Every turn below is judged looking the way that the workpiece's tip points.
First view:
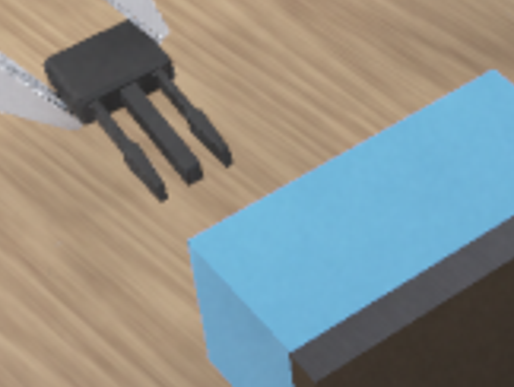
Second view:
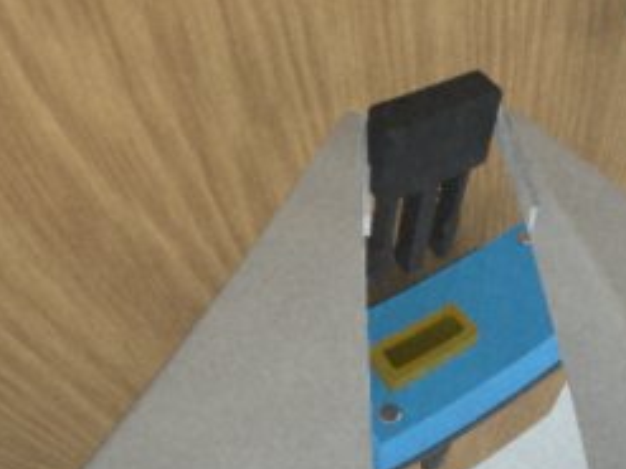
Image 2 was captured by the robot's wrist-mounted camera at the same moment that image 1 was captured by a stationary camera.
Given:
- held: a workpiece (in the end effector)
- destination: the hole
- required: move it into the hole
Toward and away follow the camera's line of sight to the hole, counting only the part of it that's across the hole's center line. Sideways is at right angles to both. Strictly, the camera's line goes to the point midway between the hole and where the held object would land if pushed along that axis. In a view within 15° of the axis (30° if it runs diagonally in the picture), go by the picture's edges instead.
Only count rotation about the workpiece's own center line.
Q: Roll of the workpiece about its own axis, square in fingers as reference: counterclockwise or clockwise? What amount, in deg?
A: counterclockwise, 27.7°
